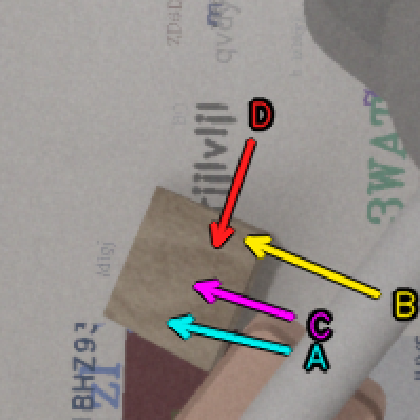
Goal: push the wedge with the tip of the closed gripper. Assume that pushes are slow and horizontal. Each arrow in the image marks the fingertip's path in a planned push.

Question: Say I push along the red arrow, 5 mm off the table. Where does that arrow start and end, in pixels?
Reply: From [251, 142] to [216, 243]

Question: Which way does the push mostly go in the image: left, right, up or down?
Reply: down

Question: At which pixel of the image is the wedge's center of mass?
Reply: [200, 282]

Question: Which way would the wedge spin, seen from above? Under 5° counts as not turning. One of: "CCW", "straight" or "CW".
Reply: straight
